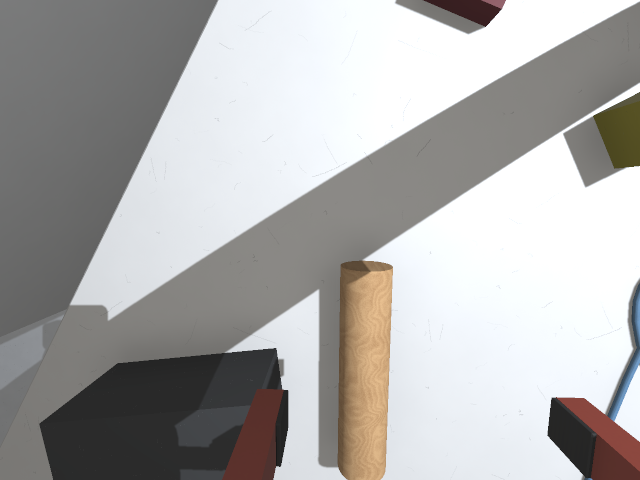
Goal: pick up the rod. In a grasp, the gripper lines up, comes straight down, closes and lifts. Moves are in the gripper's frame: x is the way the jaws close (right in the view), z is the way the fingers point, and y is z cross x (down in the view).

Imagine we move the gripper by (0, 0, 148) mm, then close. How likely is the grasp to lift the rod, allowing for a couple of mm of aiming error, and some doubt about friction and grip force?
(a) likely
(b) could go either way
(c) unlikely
a

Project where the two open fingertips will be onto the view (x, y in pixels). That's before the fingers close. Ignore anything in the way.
(314, 283) and (417, 284)

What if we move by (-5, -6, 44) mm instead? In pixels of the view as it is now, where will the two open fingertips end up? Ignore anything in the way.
(290, 330) and (470, 334)

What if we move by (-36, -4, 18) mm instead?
(197, 363) and (413, 368)

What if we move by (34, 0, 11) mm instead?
(392, 389) and (630, 396)

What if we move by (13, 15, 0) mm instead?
(329, 452) and (586, 461)

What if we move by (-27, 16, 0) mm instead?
(203, 452) and (454, 461)

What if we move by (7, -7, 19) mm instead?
(315, 356) and (534, 361)

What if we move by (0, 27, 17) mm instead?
(295, 442) and (509, 450)
